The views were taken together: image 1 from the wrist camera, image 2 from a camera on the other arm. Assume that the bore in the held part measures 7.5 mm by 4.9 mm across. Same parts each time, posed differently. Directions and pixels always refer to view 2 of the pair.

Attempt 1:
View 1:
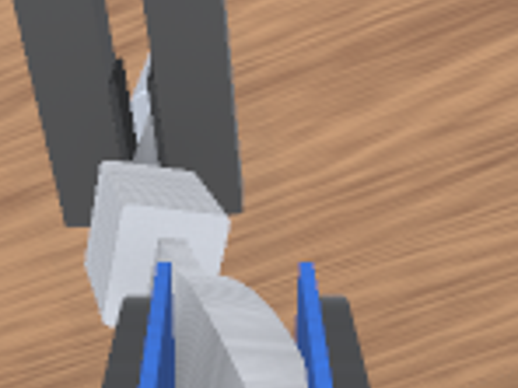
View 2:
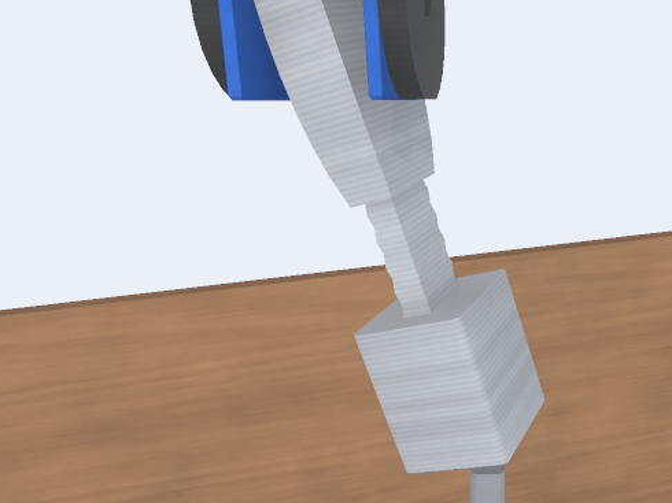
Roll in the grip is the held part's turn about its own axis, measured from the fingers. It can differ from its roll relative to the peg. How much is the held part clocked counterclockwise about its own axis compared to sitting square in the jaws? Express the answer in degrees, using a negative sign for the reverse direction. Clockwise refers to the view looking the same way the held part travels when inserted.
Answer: -13
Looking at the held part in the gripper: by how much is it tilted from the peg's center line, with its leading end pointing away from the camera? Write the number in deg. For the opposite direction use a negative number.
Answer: 1
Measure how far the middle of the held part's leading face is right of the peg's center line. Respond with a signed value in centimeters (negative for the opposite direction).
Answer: -0.1
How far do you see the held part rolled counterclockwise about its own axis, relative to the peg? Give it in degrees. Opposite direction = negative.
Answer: -21

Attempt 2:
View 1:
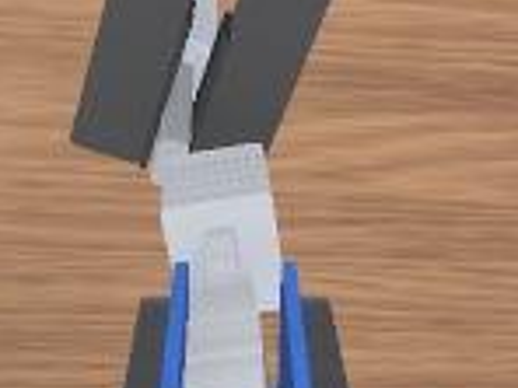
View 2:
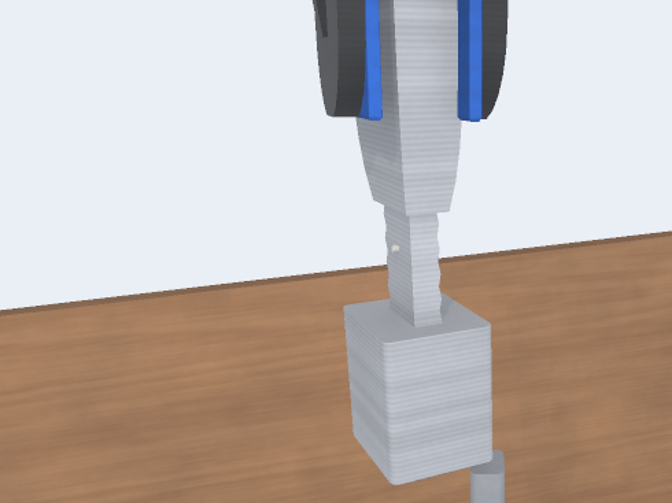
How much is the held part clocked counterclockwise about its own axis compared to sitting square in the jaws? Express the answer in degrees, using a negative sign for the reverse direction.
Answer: 9
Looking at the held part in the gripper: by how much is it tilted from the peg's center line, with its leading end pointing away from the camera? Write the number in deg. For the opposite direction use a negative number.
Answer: 1
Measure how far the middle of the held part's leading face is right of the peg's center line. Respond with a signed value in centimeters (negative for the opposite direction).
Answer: -0.9
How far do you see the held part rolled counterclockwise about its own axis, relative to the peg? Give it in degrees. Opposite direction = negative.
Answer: 25

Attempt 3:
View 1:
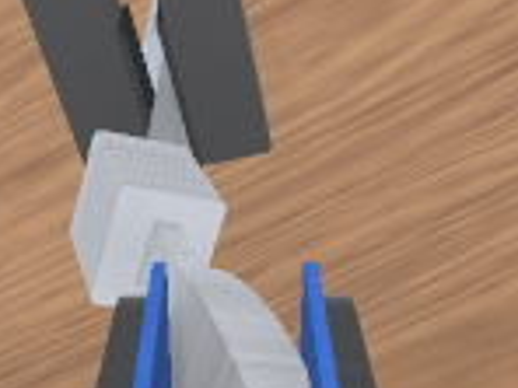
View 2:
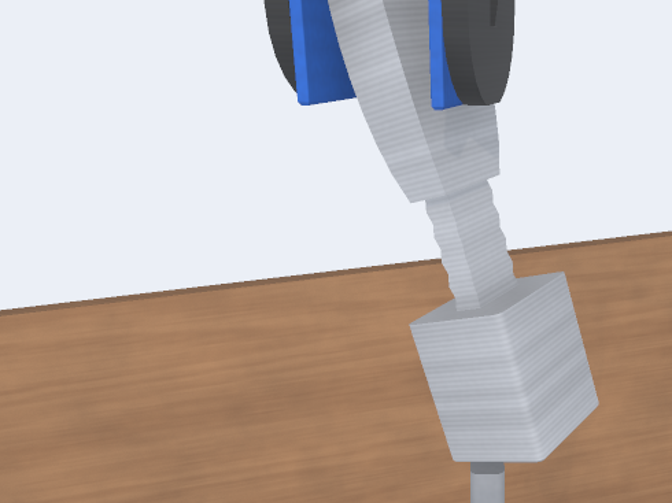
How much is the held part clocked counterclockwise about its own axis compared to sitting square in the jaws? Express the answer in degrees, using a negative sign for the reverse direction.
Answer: -18
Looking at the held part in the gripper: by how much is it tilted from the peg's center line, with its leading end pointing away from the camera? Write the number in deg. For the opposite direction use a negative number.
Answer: -3
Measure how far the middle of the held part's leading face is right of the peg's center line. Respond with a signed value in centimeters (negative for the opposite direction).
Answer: 0.5
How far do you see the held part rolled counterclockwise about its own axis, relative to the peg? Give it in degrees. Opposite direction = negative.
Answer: -34
